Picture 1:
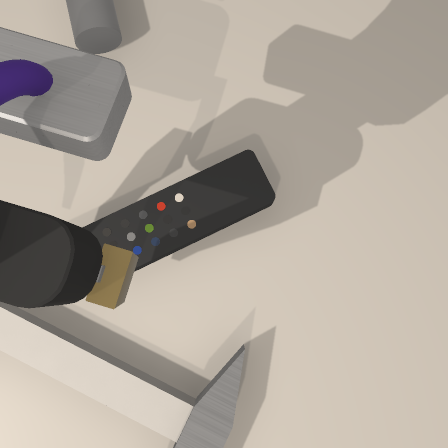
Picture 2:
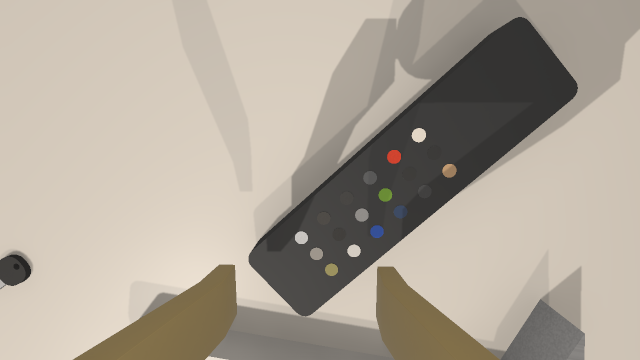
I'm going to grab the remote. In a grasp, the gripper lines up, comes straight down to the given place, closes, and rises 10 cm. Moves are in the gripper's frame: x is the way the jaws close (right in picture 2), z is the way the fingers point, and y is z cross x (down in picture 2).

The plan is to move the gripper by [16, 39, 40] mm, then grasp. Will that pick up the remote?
No.
